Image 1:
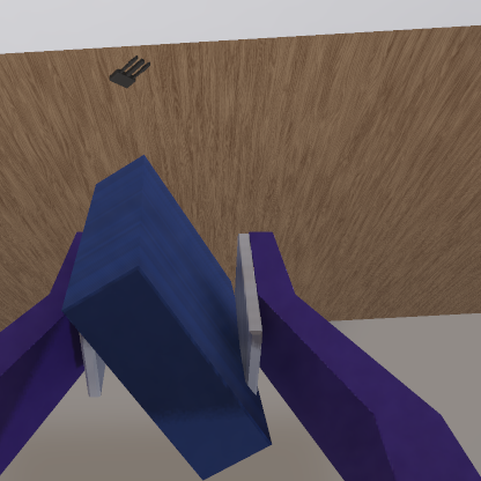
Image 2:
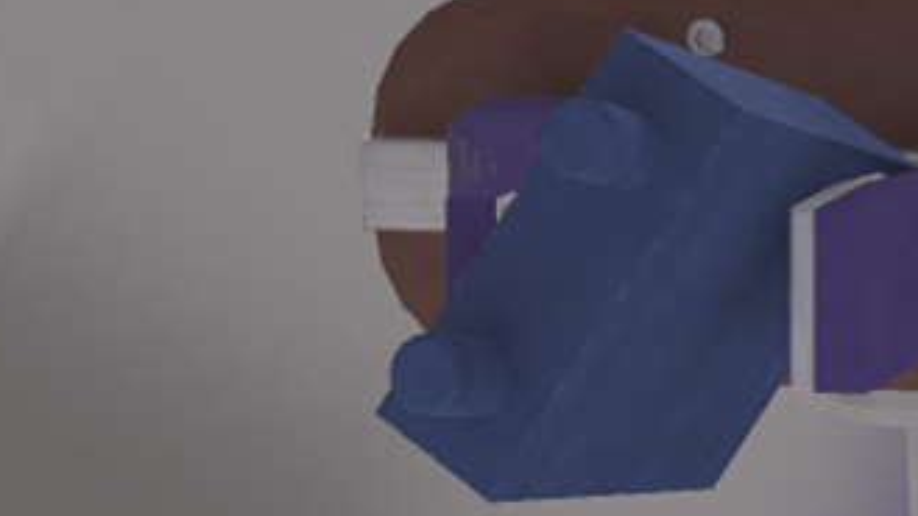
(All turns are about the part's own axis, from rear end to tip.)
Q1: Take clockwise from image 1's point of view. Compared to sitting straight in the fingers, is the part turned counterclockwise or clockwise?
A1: counterclockwise
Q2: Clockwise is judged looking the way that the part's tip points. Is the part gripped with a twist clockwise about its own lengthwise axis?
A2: no
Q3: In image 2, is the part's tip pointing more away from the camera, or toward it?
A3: toward
